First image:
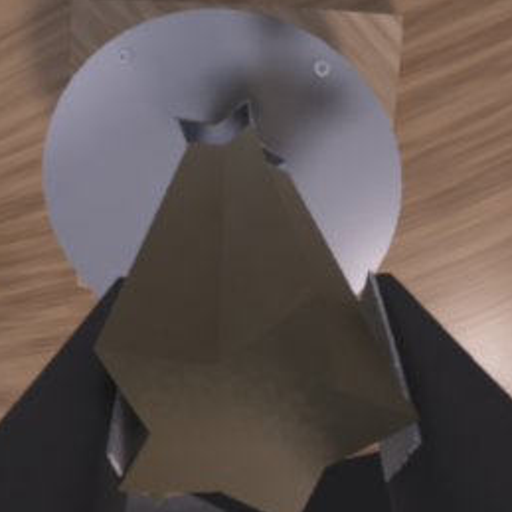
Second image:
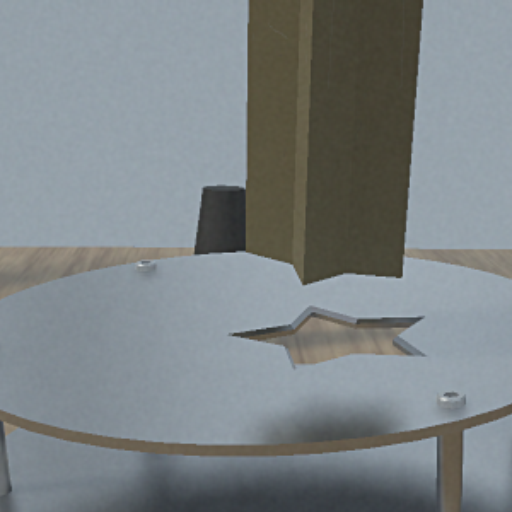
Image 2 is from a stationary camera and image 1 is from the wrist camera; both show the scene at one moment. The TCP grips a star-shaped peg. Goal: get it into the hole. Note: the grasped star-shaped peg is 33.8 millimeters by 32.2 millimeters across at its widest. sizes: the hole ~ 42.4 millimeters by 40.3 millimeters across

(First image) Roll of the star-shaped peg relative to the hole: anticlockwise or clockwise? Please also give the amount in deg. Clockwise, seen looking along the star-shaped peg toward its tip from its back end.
Anticlockwise, 3.3°

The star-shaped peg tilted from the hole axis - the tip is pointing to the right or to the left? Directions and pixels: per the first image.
Left

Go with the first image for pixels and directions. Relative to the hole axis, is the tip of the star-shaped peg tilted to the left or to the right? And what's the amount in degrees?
Left, 3.8°

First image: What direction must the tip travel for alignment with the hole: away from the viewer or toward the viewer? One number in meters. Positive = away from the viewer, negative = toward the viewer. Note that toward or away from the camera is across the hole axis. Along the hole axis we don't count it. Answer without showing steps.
0.0020

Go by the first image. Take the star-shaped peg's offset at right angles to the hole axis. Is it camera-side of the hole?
Yes.

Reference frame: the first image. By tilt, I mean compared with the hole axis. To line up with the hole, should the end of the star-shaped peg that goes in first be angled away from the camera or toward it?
toward

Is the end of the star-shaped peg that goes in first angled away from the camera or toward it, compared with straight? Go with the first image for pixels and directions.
away
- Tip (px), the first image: (233, 173)
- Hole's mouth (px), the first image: (224, 158)
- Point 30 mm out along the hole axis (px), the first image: (214, 186)
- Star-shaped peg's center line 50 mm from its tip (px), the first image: (237, 224)
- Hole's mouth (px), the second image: (336, 335)
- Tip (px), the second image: (331, 256)
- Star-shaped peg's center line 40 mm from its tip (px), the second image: (340, 61)
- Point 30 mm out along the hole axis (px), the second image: (334, 198)
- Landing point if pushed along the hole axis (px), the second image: (332, 342)
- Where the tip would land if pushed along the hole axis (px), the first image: (238, 157)

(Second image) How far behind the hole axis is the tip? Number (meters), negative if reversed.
-0.0049

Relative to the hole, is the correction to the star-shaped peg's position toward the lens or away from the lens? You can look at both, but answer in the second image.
Away from the lens
